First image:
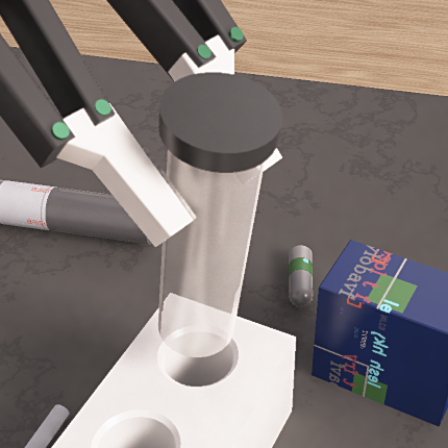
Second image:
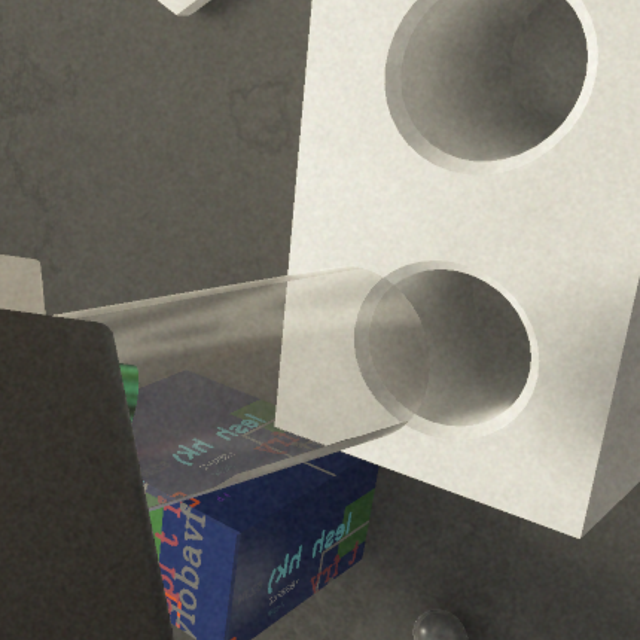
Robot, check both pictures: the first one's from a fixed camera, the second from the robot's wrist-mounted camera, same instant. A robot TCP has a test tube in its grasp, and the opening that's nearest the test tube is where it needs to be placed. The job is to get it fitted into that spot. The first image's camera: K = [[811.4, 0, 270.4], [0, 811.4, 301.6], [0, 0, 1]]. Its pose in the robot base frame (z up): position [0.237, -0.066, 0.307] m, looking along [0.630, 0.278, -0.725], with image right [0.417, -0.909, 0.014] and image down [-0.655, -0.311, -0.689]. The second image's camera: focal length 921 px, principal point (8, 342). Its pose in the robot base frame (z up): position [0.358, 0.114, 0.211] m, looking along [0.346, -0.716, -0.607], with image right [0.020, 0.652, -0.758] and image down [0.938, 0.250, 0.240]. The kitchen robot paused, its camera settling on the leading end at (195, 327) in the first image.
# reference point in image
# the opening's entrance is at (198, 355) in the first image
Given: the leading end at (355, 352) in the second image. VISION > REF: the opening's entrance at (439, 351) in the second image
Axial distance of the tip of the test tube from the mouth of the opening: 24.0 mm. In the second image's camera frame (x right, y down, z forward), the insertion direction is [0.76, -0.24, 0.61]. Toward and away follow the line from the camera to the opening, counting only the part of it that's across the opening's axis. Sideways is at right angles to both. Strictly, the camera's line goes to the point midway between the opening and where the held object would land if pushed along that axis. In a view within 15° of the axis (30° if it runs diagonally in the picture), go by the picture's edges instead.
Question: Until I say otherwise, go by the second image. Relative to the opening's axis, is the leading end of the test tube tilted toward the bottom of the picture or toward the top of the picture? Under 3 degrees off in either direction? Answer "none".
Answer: down
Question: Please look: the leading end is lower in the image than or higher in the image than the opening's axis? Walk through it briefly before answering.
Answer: Leading end at (355, 352), opening at (439, 351)
Gap along the axis ≈ 24.0 mm
Pushed straight in, it lands at (425, 319)
Its miss has a component of 34.9 px toward the top of the picture
Scale that way ≈ 5.67 px/mm
Offset = 34.9 / 5.67 = 6.2 mm
=> higher
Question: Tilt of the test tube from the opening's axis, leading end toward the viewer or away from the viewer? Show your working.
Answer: If it were straight, the test tube would be seen about 34° from end-on
It's seen about 40° from end-on
Its tail end leans 40 - 34 = 6° away from the viewer, so its leading end points toward the viewer
=> toward
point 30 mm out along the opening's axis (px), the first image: (194, 304)
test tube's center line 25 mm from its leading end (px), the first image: (200, 286)
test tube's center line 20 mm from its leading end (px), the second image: (268, 373)
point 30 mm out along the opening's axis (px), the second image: (350, 397)
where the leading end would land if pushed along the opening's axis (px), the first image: (199, 366)
